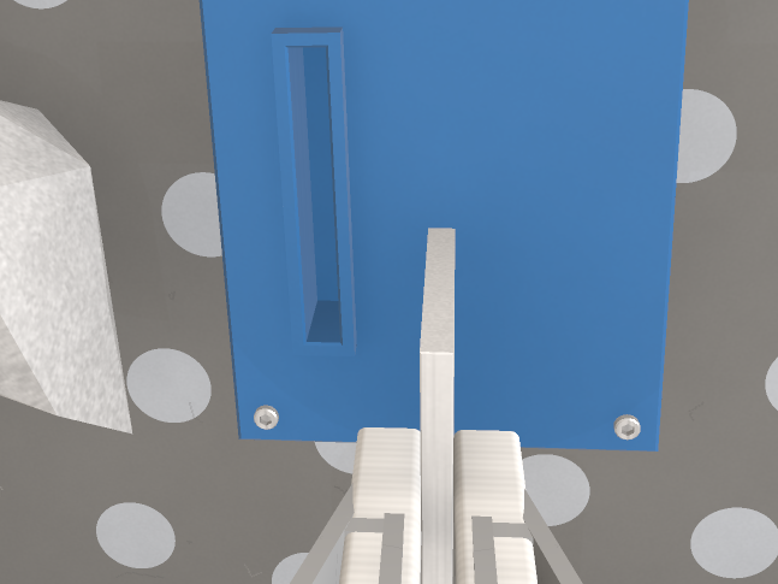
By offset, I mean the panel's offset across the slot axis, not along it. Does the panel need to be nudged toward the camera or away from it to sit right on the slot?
Toward it

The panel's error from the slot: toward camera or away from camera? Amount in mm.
Away from camera, 24 mm.

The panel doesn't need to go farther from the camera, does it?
No, it doesn't.

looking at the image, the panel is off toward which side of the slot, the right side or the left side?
the right side

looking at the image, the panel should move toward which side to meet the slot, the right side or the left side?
the left side
